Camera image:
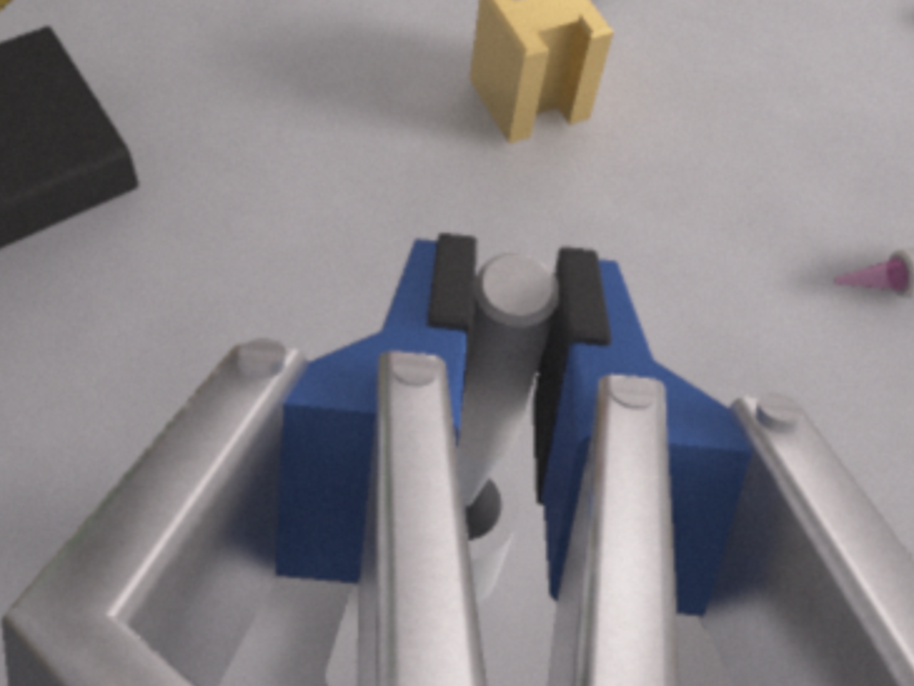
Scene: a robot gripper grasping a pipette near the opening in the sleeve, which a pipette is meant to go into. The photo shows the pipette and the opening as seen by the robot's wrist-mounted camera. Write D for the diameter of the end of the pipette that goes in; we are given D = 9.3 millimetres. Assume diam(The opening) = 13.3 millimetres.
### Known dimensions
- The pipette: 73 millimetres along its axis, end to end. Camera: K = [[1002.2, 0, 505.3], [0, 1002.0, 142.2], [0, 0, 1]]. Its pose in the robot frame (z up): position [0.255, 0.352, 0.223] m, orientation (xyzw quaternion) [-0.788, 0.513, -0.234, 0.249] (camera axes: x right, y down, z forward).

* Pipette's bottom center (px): (467, 500)
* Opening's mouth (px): (465, 503)
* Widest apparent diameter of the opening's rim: 73 px
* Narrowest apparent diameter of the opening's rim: 72 px
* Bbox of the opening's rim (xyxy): [429, 468, 501, 540]
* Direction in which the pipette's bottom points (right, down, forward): [-0.11, 0.63, 0.77]
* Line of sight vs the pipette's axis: 20°
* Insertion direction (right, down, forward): [-0.11, 0.63, 0.77]
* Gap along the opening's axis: 6.6 mm
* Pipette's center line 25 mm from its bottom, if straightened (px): (480, 443)
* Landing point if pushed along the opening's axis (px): (464, 513)

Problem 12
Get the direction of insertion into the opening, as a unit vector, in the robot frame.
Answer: [0.00, 0.00, -1.00]

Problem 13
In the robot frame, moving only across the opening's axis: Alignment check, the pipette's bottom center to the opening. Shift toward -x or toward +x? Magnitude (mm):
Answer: +x, 1.7 mm

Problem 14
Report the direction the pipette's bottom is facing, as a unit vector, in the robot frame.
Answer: [0.00, 0.00, -1.00]

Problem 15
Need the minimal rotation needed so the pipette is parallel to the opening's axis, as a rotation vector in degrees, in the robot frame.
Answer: [0, 0, 0]

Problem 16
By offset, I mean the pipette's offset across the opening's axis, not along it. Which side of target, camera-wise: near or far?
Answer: Near.
